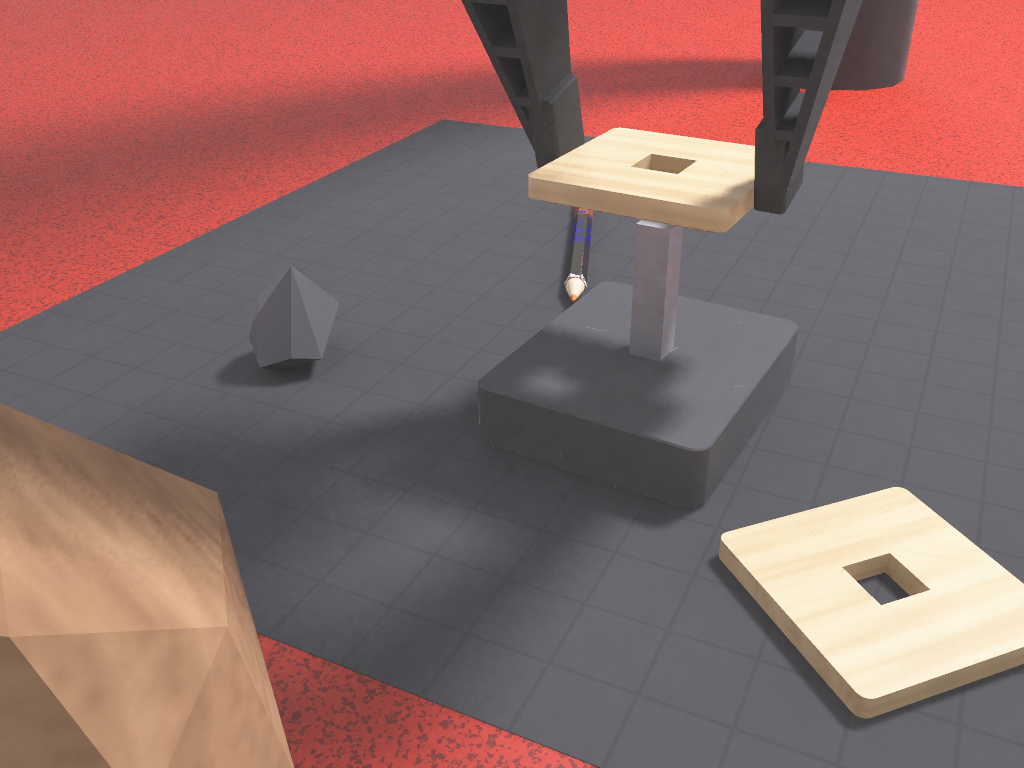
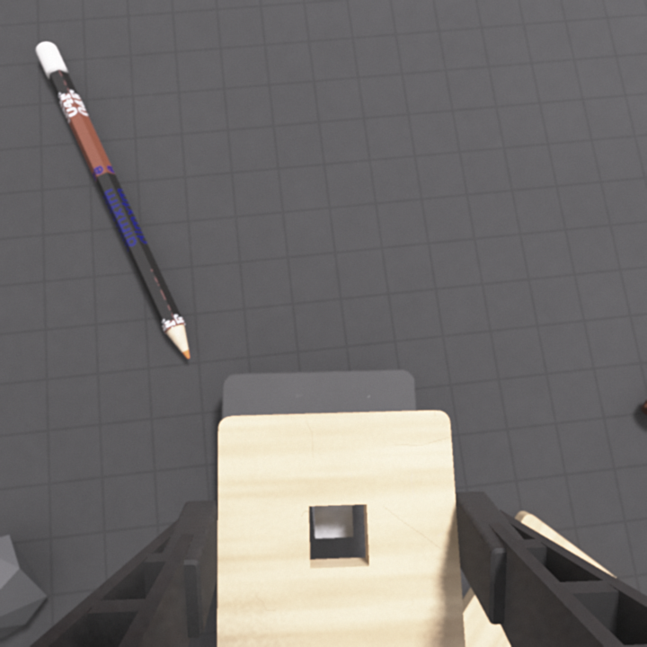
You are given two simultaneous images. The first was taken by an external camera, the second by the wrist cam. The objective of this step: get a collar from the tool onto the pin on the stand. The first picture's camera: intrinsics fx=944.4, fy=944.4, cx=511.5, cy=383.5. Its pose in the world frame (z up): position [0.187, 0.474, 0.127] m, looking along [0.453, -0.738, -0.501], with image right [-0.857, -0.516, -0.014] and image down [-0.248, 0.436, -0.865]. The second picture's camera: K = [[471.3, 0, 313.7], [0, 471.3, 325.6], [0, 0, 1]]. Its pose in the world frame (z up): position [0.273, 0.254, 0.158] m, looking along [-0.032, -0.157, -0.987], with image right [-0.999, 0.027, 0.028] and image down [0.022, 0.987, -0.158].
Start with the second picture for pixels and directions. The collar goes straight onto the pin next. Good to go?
Yes. It's lined up and straight, so slide it straight on.
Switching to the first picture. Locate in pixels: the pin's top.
[660, 221]
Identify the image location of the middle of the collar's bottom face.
[662, 185]
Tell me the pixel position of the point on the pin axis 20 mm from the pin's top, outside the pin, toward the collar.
[666, 134]
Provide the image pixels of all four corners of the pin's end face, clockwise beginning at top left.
[636, 223], [651, 212], [684, 218], [670, 230]
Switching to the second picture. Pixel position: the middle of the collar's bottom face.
[336, 528]
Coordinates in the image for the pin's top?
[333, 517]
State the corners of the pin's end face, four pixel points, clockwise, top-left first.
[314, 498], [351, 497], [353, 536], [315, 538]
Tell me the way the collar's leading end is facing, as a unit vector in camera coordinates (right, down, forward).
[-0.03, 0.16, 0.99]
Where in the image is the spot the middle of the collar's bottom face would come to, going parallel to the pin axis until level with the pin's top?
[333, 518]
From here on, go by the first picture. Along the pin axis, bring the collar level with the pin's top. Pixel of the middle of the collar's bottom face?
[660, 221]
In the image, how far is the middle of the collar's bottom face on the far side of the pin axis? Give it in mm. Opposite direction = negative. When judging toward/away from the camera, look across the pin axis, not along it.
0
